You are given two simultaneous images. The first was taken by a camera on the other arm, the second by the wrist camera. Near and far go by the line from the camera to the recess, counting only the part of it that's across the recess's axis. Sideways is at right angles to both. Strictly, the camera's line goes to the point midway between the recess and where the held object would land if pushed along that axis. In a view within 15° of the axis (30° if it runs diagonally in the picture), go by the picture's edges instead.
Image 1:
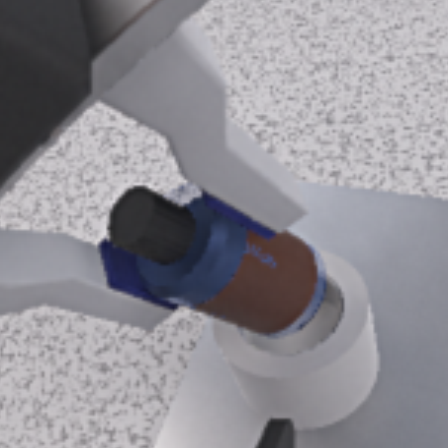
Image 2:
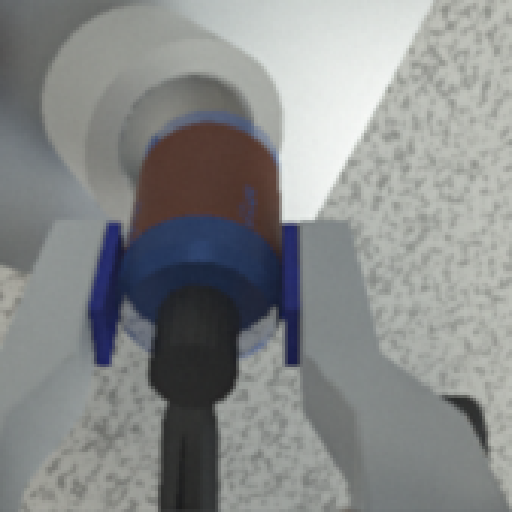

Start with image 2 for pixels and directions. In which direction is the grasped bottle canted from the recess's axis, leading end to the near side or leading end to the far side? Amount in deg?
12° to the far side
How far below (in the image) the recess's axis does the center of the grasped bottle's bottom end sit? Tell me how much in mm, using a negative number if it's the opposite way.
0.0
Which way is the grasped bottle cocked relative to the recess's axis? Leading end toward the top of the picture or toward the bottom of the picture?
Up
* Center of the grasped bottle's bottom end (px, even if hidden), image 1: x=287, y=290
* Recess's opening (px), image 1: x=289, y=308
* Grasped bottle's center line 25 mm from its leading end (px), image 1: x=221, y=259
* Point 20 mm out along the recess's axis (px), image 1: x=273, y=258
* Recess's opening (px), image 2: x=188, y=143
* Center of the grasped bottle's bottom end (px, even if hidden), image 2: x=212, y=163
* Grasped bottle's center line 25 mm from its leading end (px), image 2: x=204, y=249
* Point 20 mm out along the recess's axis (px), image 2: x=234, y=182
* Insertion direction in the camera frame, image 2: [-0.46, -0.35, 0.82]
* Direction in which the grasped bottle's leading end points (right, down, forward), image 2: [0.00, -0.54, 0.84]
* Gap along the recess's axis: 8.7 mm
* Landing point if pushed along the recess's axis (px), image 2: x=193, y=147
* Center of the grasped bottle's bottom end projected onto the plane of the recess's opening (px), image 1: x=293, y=310
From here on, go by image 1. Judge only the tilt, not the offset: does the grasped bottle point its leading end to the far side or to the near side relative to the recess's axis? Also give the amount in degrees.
10° to the far side
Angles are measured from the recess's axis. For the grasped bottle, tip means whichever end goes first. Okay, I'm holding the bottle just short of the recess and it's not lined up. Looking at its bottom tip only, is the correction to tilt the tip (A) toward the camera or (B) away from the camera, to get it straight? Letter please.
A
